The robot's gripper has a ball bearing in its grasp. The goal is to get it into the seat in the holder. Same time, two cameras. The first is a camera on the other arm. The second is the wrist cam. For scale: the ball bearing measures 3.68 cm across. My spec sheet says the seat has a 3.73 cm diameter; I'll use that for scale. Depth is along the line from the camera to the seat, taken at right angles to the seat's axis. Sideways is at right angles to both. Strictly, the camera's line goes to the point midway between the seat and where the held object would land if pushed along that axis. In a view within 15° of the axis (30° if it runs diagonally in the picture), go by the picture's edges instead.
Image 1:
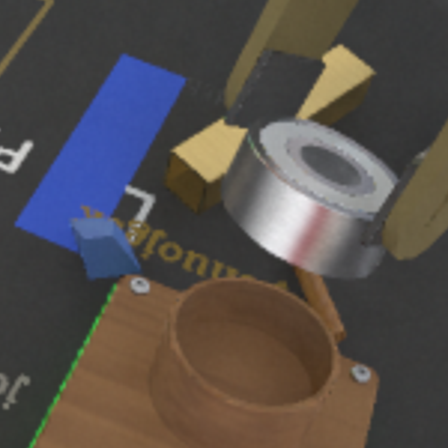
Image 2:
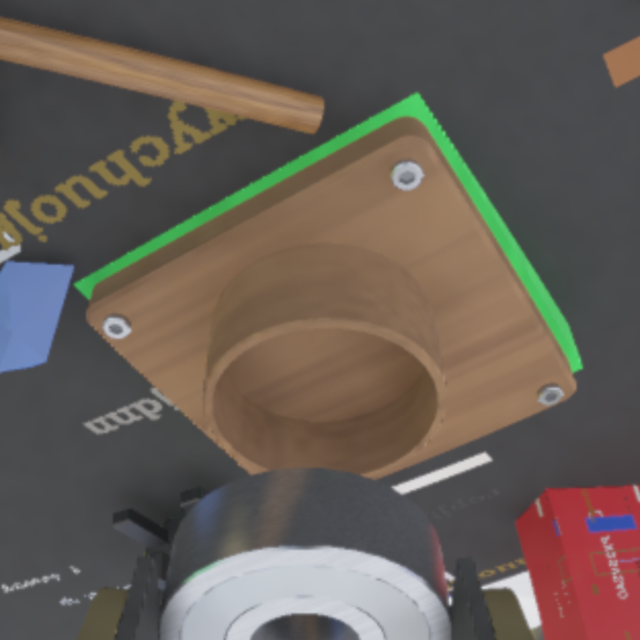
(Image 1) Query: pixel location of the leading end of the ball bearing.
(301, 220)
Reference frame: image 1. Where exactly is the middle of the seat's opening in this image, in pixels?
(255, 340)
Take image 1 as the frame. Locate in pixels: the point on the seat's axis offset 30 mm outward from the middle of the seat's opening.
(298, 242)
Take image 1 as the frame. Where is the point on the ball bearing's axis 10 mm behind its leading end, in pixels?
(322, 181)
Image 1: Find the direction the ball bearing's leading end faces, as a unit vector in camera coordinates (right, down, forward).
[-0.29, 0.78, 0.56]
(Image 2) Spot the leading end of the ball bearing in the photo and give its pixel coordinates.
(306, 568)
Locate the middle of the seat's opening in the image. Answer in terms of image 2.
(325, 411)
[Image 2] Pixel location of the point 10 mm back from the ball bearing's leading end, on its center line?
(305, 623)
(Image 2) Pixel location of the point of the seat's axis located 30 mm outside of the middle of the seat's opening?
(328, 566)
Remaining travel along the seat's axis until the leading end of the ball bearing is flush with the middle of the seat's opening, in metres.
0.0322 m
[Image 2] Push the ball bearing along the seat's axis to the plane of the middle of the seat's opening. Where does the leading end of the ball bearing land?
(306, 398)
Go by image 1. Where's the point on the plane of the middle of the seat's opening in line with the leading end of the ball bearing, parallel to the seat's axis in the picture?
(255, 326)
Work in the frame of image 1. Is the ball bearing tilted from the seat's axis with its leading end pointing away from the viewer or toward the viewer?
Toward
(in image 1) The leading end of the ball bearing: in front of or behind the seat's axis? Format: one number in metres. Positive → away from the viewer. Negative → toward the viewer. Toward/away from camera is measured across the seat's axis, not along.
0.0042
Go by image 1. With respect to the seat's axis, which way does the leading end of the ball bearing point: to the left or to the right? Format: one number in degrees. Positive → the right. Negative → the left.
-5
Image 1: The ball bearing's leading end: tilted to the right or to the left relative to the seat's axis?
Left
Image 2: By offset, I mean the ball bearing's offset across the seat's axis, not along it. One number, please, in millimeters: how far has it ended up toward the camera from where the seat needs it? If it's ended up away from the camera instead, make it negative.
+3.1 mm
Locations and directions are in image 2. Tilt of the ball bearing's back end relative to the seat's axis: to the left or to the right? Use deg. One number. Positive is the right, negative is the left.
0
